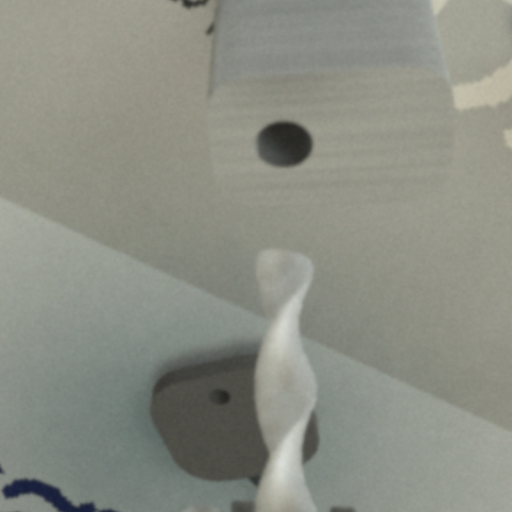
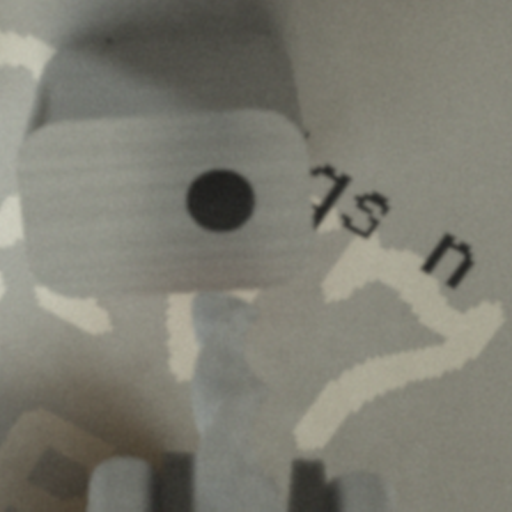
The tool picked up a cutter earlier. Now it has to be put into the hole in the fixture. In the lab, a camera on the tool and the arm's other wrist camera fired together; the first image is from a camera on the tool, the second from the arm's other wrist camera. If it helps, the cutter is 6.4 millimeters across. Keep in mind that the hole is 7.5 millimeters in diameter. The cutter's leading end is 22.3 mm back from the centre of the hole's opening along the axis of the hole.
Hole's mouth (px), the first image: (284, 144)
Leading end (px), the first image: (284, 259)
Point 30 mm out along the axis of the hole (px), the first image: (286, 307)
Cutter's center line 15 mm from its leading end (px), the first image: (285, 368)
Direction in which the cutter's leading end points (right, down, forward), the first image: [0.06, -0.67, 0.74]
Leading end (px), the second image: (225, 307)
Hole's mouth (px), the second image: (220, 200)
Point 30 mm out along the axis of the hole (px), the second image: (226, 350)
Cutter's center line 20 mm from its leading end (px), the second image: (231, 406)
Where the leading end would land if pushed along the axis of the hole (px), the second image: (221, 202)
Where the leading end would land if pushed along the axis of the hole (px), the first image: (283, 143)
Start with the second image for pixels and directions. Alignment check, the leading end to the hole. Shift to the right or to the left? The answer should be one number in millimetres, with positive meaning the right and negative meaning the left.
-0.1
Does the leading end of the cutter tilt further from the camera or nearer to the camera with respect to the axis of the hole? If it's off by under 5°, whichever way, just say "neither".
Further
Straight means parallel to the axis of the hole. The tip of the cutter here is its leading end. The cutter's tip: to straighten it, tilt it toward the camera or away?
Toward, by 7°.
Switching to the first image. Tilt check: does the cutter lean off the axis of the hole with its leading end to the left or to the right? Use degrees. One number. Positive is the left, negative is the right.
0
